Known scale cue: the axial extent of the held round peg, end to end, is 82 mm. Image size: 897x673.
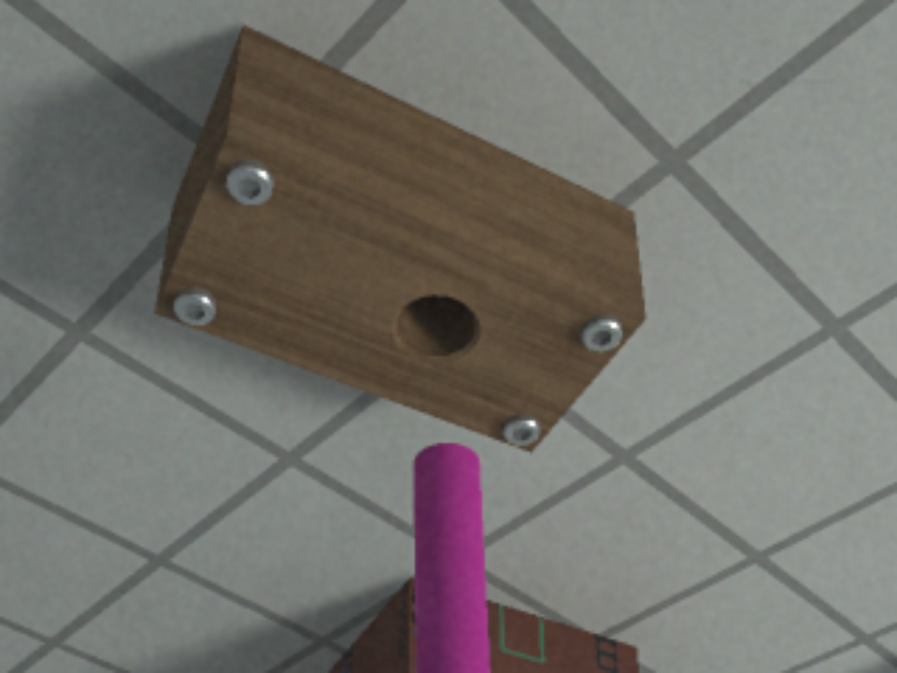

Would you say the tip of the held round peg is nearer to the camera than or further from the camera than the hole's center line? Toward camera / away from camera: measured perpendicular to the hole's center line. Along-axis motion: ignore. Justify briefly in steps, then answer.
Tip at (446, 464), hole at (435, 330)
Gap along the axis ≈ 33.5 mm
Pushed straight in, it lands at (447, 313)
Its miss has a component of 17.2 px nearer to the camera
Scale that way ≈ 4.51 px/mm
Offset = 17.2 / 4.51 = 3.8 mm
So: nearer

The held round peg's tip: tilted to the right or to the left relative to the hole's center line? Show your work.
Tip at (446, 464)
30 mm back along its center line: (451, 628)
If it were straight, that would be at (446, 624)
The difference has a component of 5.8 px to the right
At about 6.92 px/mm, that's 5.8 / 6.92 = 0.8 mm
Its rear end leans asin(0.8 / 30) = 2° that way, so its tip points to the left
So: left

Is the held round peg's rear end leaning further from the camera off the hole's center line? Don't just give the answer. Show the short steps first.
Tip at (446, 464)
30 mm back along its center line: (451, 628)
If it were straight, that would be at (446, 624)
The difference has a component of 4.1 px further from the camera
At about 3.86 px/mm, that's 4.1 / 3.86 = 1.1 mm
Its rear end leans asin(1.1 / 30) = 2° that way, so its tip points nearer to the camera
So: yes
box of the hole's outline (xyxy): [396, 299, 475, 359]
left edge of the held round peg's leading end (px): (413, 465)
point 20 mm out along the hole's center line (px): (435, 417)
